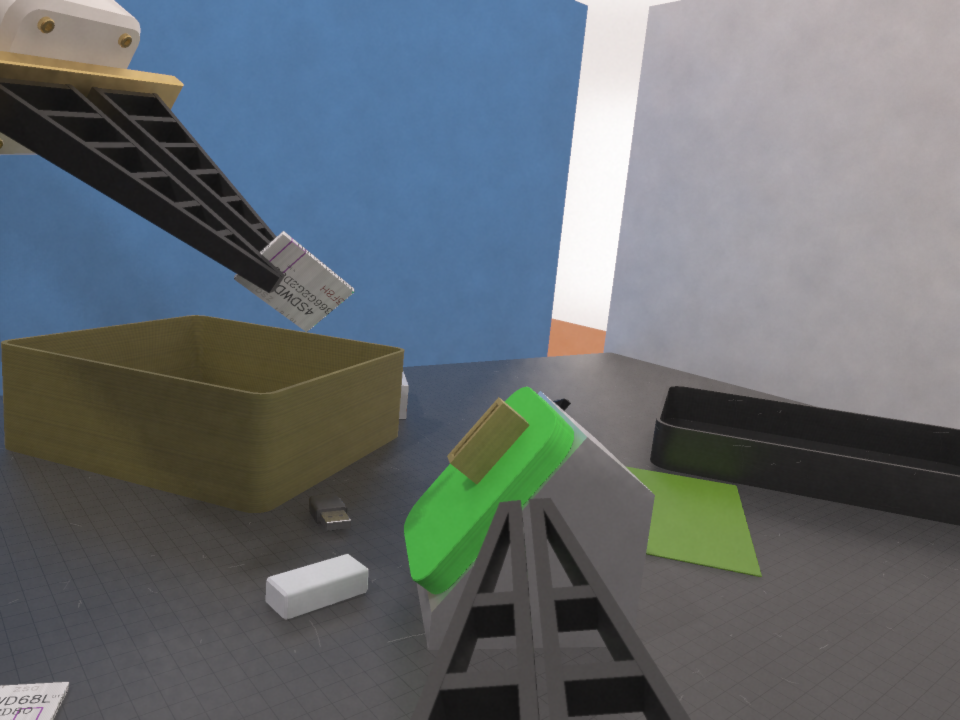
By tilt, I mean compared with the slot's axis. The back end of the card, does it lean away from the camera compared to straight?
No
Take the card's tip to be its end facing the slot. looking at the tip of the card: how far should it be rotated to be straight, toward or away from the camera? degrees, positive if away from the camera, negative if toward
-20°
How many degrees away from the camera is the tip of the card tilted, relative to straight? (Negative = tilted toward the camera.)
20°
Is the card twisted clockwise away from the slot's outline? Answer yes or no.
Yes
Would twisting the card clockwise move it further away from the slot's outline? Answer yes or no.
Yes
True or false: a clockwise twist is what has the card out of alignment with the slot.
True
